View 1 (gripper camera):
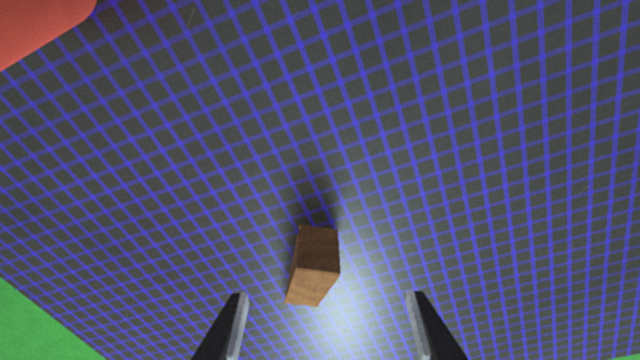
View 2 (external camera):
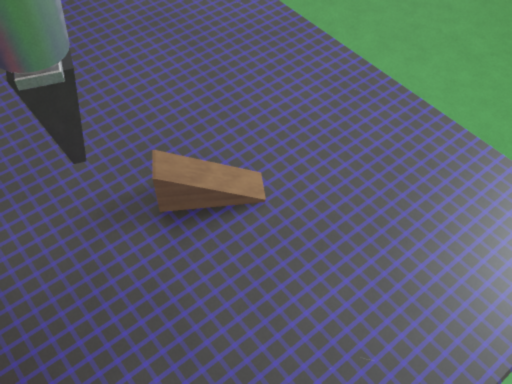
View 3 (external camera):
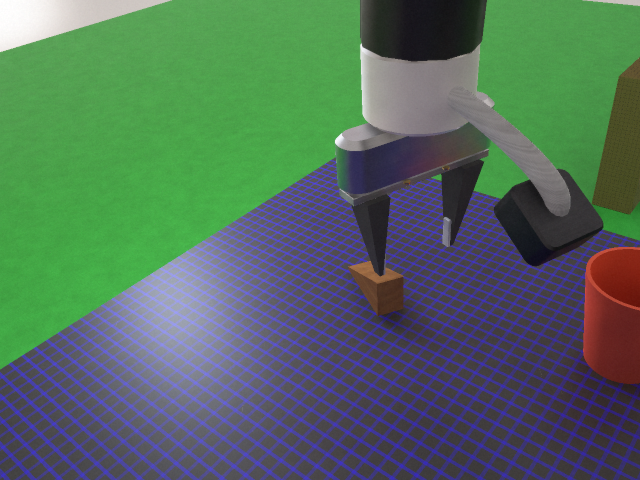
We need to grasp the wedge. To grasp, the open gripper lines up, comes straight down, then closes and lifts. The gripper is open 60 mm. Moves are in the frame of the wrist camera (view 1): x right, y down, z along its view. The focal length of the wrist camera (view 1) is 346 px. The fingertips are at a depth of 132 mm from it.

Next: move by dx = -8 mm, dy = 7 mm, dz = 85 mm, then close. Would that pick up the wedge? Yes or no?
Yes
